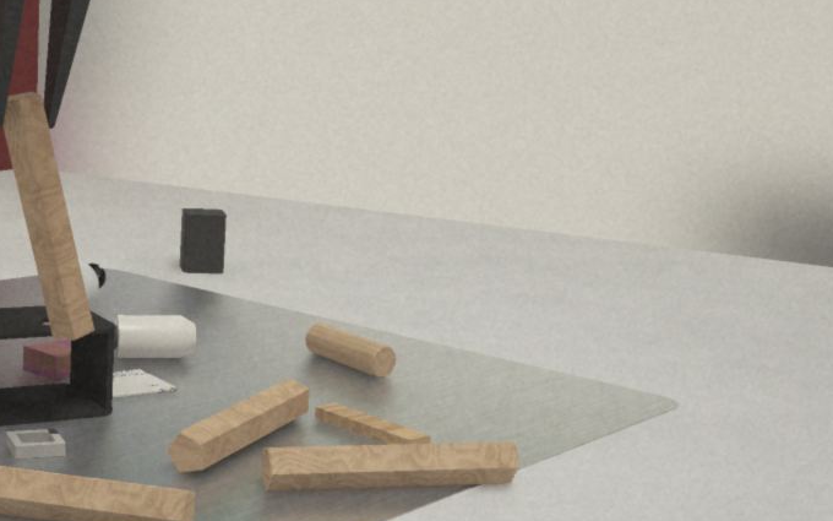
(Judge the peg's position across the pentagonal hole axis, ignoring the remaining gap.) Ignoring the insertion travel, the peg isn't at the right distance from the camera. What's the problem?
It's too close to the camera.
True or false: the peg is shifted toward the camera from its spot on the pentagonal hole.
True
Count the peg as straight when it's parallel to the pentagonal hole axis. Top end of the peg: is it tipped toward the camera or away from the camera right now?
toward
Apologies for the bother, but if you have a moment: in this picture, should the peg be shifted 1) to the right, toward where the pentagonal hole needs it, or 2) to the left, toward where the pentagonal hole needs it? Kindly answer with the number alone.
2
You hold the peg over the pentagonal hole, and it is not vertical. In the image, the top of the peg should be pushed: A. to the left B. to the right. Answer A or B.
B
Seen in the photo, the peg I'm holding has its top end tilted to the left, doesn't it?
Yes
